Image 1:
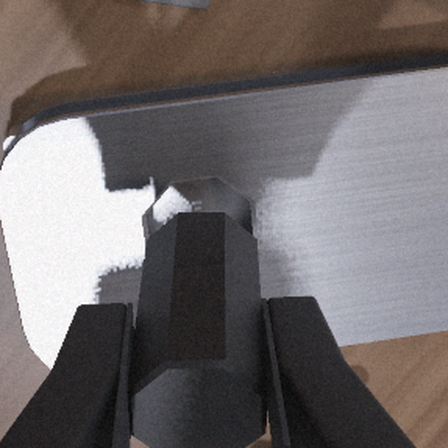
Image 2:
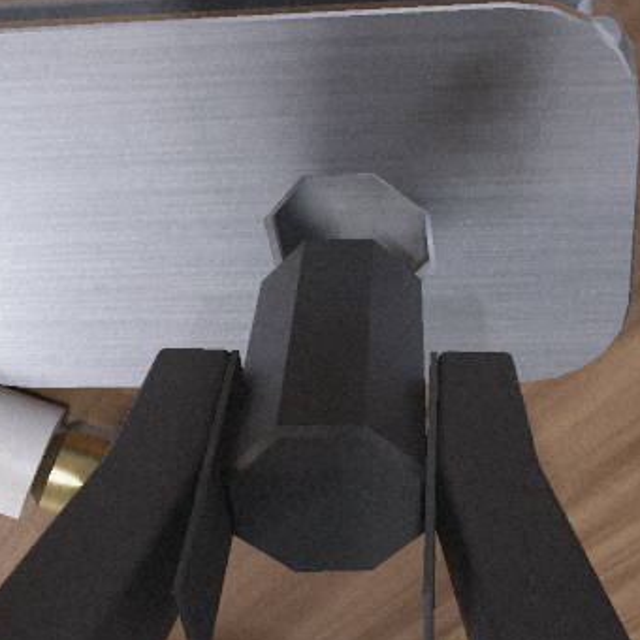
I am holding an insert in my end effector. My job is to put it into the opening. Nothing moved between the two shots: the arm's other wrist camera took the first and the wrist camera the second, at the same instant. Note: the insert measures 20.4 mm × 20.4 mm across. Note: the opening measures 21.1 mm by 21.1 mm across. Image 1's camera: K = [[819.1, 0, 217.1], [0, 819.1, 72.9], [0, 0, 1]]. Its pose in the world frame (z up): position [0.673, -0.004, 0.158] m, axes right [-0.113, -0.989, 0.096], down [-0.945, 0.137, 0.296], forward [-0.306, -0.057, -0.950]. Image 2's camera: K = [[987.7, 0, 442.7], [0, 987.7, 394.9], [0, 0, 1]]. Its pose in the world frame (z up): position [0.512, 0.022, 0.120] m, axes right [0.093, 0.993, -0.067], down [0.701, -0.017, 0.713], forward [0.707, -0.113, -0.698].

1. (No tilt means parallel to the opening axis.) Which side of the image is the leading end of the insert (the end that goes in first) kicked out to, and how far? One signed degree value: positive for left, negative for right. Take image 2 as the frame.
3.9°

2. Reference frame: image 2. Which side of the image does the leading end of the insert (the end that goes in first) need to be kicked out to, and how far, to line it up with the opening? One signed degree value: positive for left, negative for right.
-3.9°

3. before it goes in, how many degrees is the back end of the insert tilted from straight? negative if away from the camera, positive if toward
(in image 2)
+8.9°

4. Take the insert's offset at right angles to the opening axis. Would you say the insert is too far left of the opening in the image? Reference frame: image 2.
No

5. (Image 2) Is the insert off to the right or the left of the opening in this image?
The right

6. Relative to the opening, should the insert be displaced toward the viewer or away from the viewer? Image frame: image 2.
Toward the viewer

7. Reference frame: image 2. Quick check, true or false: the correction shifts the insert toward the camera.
True

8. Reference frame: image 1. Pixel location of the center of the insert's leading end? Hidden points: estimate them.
(202, 255)

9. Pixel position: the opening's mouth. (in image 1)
(200, 229)

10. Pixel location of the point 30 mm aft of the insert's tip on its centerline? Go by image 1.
(198, 377)

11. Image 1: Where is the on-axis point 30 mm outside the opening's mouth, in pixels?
(214, 316)

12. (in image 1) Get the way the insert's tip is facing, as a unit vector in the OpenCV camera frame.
[0.00, -0.42, 0.91]

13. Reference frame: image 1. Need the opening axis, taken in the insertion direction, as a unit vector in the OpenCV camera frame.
[-0.10, -0.30, 0.95]

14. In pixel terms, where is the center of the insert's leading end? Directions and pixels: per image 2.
(343, 305)

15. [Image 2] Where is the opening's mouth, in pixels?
(351, 245)

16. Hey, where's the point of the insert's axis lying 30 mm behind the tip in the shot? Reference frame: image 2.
(331, 457)

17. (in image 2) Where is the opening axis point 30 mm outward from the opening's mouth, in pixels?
(317, 400)

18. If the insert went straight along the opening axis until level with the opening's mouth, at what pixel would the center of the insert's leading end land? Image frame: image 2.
(355, 250)

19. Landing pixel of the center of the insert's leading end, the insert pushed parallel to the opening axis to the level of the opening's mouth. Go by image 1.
(197, 225)
